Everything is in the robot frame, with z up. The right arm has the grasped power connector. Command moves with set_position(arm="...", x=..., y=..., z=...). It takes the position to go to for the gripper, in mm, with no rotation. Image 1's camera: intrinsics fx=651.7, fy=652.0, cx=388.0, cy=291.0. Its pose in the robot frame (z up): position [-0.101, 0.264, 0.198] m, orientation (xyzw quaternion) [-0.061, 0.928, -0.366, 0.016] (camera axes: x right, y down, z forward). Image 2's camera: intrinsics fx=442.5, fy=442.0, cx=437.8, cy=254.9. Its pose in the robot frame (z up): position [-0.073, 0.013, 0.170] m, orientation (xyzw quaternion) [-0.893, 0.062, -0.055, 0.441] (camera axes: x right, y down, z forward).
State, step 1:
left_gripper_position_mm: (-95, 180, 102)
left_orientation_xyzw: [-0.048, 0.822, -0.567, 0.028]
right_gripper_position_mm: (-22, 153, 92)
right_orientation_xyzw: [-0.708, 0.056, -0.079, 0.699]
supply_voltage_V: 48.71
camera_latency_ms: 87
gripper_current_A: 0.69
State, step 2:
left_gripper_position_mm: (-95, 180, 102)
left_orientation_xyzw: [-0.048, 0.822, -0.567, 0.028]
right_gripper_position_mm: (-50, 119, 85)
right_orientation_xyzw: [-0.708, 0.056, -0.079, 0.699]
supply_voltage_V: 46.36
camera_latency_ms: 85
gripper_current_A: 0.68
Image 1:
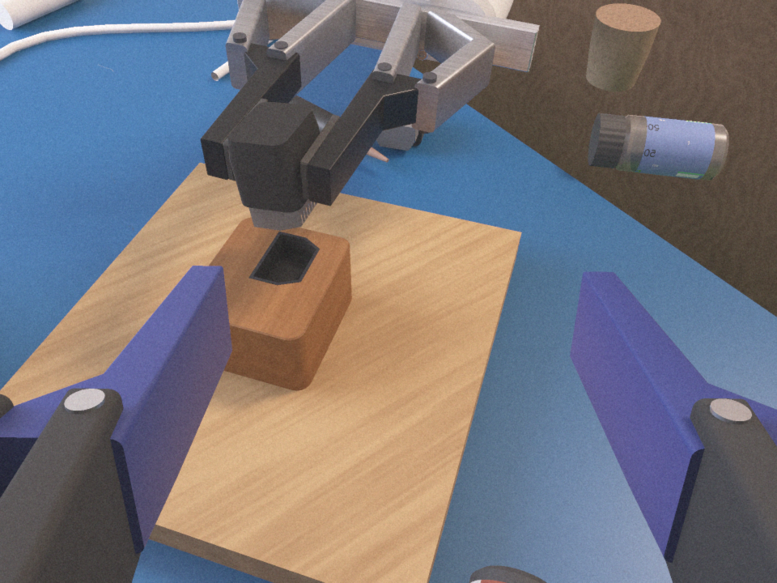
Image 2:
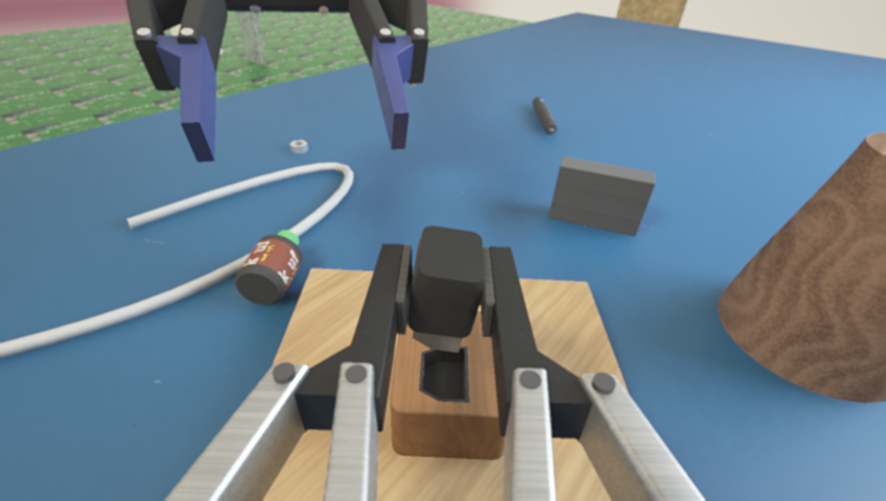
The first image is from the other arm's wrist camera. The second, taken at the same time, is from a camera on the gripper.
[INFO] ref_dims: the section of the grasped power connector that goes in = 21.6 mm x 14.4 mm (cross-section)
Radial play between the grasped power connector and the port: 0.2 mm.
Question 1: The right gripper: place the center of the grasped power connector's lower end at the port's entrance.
set_position(arm="right", x=-46, y=118, z=62)

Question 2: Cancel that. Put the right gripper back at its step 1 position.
set_position(arm="right", x=-22, y=153, z=92)
